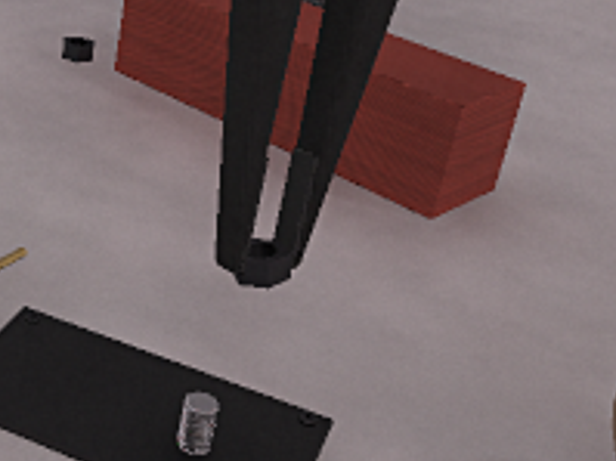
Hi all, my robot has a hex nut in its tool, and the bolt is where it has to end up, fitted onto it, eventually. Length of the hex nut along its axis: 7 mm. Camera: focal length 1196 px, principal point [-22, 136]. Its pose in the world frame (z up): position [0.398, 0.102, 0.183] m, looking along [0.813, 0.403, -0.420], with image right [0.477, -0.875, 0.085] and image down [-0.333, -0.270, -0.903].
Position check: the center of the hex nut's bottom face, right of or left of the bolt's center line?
right

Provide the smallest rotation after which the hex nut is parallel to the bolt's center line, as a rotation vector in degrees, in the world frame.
[13, 1, 0]

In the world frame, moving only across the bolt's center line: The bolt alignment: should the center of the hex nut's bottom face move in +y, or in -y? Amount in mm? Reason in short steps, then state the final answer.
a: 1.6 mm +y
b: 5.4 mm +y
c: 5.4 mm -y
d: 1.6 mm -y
Move right ≈ -7.4 mm, along [0.20, -0.98, 0.00]
Move away from the camera ≈ -28.4 mm, along [0.98, 0.20, 0.00]
y: -7.4 × -0.98 + -28.4 × 0.2 = 1.6 mm
So: a

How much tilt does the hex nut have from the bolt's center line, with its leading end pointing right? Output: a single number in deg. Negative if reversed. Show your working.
Leading end at [261, 275]
10 mm back along its center line: [259, 238]
If it were straight, that would be at [268, 240]
The difference has a component of 9.7 px left
At about 4.28 px/mm, that's 9.7 / 4.28 = 2.3 mm
Its back end leans asin(2.3 / 10) = 13° that way, so its leading end points right
So: 13

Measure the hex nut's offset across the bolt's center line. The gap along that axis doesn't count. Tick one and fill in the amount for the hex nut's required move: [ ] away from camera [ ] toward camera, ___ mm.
Toward camera, 28.4 mm

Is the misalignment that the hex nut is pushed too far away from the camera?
Yes

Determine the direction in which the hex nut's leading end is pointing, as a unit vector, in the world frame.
[0.01, -0.23, -0.97]

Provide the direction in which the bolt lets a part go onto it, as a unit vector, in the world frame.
[0.00, 0.00, -1.00]

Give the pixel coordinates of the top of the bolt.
[202, 401]

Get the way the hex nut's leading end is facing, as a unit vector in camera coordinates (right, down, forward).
[0.12, 0.94, 0.33]

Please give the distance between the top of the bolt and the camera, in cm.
28.9 cm

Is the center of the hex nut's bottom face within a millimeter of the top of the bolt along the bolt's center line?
no

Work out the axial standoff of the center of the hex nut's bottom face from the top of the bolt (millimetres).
20.1

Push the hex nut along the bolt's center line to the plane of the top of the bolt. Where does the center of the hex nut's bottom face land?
[246, 344]

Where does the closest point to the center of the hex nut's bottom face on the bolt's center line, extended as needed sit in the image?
[216, 329]

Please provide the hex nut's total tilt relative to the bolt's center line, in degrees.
13
